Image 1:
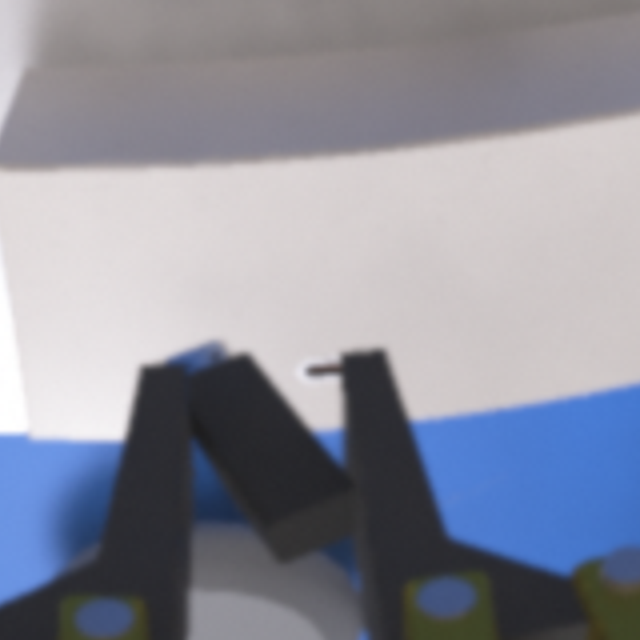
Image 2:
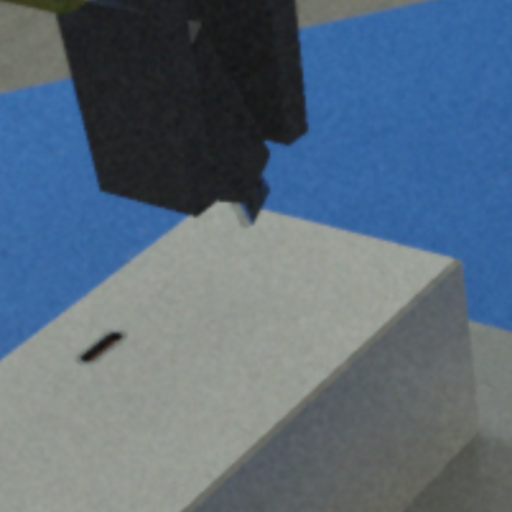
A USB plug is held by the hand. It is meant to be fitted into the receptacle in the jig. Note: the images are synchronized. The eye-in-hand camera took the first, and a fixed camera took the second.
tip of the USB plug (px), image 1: (192,354)
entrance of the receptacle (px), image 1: (333,369)
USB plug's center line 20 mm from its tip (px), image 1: (258,446)
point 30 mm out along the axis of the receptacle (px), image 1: (353,506)
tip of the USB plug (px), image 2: (256,206)
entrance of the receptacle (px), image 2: (101,347)
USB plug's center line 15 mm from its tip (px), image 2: (220,142)
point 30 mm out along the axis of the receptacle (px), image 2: (64,177)
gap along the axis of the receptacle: 19.7 mm
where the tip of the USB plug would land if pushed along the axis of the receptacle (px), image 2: (273,316)
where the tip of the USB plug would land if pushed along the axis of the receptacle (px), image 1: (195,271)
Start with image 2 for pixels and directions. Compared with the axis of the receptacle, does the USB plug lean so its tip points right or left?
right
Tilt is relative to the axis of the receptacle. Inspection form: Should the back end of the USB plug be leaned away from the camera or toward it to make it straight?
The back end should be leaned 15.9° away from the camera.
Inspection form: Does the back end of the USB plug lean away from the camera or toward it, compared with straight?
The back end leans 15.9° toward the camera.
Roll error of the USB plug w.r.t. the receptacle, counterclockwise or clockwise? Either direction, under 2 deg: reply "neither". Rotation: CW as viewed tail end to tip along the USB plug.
counterclockwise
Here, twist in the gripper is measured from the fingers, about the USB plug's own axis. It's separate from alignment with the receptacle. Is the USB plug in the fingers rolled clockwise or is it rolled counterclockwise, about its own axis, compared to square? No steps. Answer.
counterclockwise
